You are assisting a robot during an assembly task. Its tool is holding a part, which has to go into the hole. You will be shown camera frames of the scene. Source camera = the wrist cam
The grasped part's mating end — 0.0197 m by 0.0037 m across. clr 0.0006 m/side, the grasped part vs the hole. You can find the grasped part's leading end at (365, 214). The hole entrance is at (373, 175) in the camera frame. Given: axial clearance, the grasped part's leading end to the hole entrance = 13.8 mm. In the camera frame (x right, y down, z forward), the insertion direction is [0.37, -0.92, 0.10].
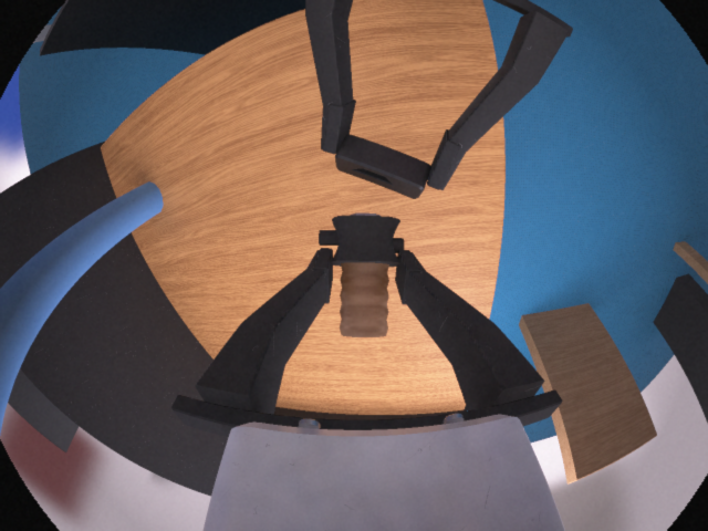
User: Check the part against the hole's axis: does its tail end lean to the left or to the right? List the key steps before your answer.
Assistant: Tip at (365, 214)
50 mm back along its center line: (364, 296)
If it were straight, that would be at (334, 290)
The difference has a component of 29.7 px to the right
At about 1.7 px/mm, that's 29.7 / 1.7 = 17.5 mm
Its tail end leans asin(17.5 / 50) = 20° that way, so its tip points to the left
=> Right
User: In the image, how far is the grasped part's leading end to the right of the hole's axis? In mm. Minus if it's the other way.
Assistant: 4.9
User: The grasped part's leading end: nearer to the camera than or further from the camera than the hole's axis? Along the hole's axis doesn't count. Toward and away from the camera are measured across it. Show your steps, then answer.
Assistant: Tip at (365, 214), hole at (373, 175)
Gap along the axis ≈ 13.8 mm
Pushed straight in, it lands at (373, 195)
Its miss has a component of 17.9 px further from the camera
Scale that way ≈ 0.7 px/mm
Offset = 17.9 / 0.7 = 25.6 mm
=> Further
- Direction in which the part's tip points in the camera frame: [0.02, -1.00, 0.10]
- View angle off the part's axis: 72°
